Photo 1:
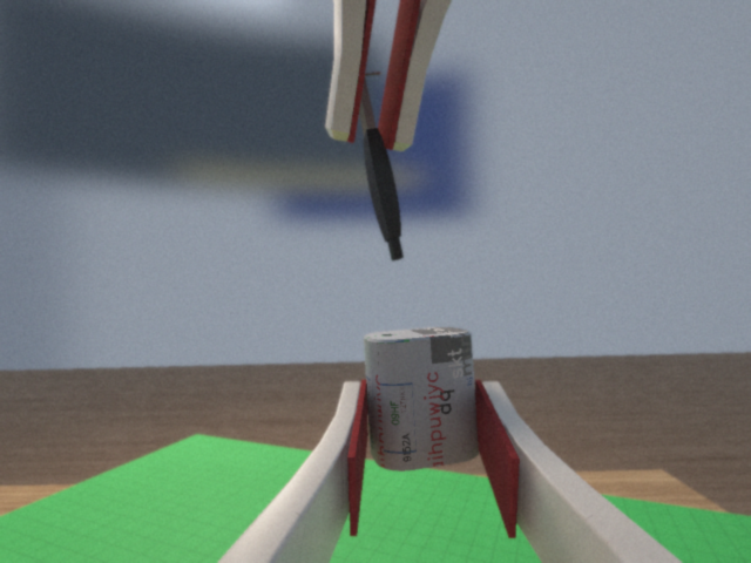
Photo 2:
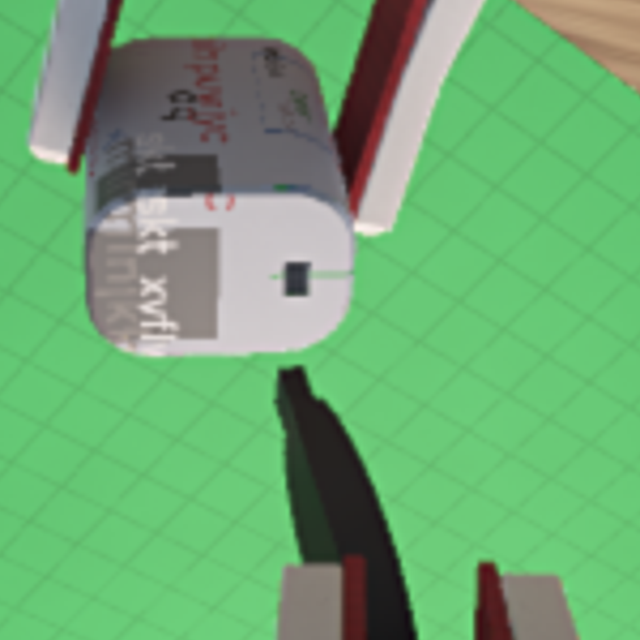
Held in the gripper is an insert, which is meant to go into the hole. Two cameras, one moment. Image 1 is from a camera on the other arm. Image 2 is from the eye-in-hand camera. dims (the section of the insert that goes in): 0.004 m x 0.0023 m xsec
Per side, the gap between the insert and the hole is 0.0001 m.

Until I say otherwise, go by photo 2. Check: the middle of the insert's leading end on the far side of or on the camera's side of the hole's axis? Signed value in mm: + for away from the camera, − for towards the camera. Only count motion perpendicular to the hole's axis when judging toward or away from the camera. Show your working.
Photo 2: leading end at [288, 382], hole at [296, 279]
Photo 1: leading end at [397, 259], hole at [387, 335]
Let g be the gap along the axis, d the offset away from photo 2's camera, and s the offset to the right in photo 2
s ≈ -2.3 mm
In photo 2 it looks 8.6 mm out along the axis: 0.61 g + 0.79 d + 0.01 s = 8.6
In photo 1 it looks 18.4 mm out along the axis: 0.99 g + 0.11 d - 0.05 s = 18.4
Solving: g = 18.9 mm, d = -3.7 mm
=> -3.7
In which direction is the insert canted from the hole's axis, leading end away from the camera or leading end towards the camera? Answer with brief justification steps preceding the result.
Leading end at [288, 382]
20 mm back along its center line: [350, 566]
If it were straight, that would be at [315, 558]
The difference has a component of 16.3 px away from the camera
At about 9.16 px/mm, that's 16.3 / 9.16 = 1.8 mm
Its tail end leans asin(1.8 / 20) = 5° that way, so its leading end points towards the camera
=> towards
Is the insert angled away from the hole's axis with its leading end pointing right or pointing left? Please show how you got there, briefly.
Leading end at [288, 382]
20 mm back along its center line: [350, 566]
If it were straight, that would be at [315, 558]
The difference has a component of 33.7 px right
At about 13.25 px/mm, that's 33.7 / 13.25 = 2.5 mm
Its tail end leans asin(2.5 / 20) = 7° that way, so its leading end points left
=> left
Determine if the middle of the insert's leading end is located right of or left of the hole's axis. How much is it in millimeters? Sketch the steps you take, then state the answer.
Leading end at [288, 382], hole at [296, 279]
Gap along the axis ≈ 18.8 mm
Pushed straight in, it lands at [268, 253]
Its miss has a component of 23.8 px left
Scale that way ≈ 10.37 px/mm
Offset = 23.8 / 10.37 = 2.3 mm
=> left, 2.3 mm
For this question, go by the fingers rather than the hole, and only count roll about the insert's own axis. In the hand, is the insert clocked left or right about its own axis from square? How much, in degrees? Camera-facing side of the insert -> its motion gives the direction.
Hard to tell from this view: probably between 1° right and 32° right. I'd look again from closer, or from another side.
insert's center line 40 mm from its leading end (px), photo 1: [364, 105]
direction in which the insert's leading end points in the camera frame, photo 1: [0.21, 0.98, -0.05]
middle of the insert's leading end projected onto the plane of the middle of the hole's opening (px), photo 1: [402, 335]
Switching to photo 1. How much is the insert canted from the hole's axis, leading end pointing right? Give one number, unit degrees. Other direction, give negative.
9
